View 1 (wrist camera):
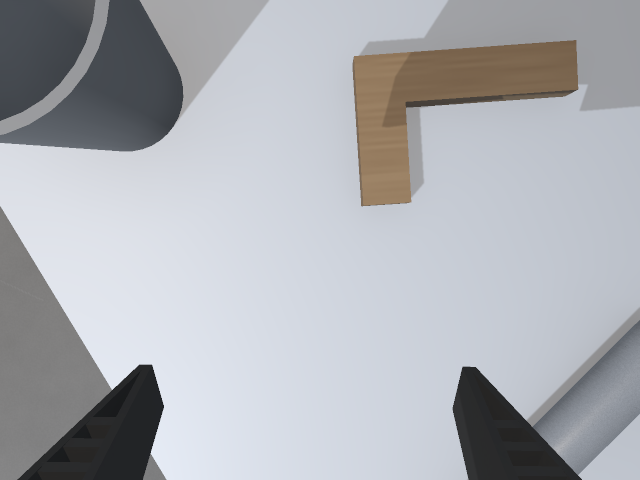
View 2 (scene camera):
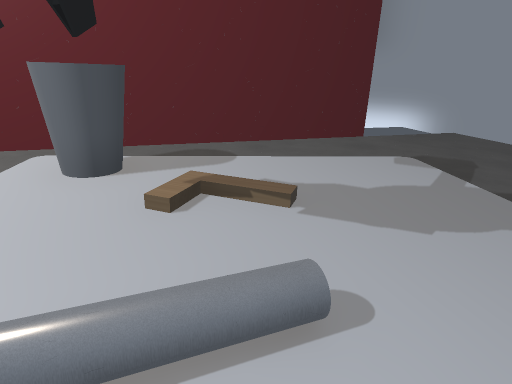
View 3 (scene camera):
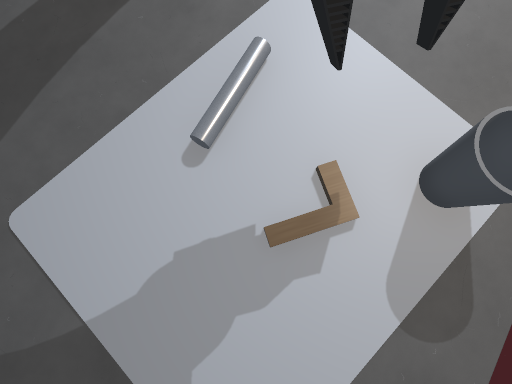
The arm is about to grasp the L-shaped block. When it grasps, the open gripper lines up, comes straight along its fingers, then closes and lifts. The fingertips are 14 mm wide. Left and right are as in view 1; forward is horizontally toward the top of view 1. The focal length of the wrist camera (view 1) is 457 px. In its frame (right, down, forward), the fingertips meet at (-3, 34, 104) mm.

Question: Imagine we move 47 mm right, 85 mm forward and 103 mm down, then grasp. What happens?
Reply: It's held firmly, and lifts cleanly.

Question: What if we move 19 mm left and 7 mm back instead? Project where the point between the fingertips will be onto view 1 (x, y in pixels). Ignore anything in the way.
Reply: (225, 417)

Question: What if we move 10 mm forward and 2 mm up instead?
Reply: (306, 347)

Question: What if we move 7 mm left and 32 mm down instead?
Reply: (289, 348)

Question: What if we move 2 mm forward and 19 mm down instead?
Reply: (309, 356)

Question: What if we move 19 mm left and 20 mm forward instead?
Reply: (223, 298)

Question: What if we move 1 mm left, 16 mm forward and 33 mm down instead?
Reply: (307, 294)

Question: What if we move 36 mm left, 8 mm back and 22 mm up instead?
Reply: (102, 474)
